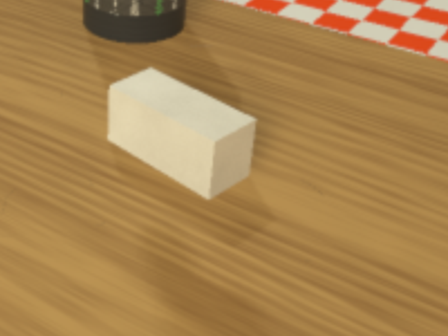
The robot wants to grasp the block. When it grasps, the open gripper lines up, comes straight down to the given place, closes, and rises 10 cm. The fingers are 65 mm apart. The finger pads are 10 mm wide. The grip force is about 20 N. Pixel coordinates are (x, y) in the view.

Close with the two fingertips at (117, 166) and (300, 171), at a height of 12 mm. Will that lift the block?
No
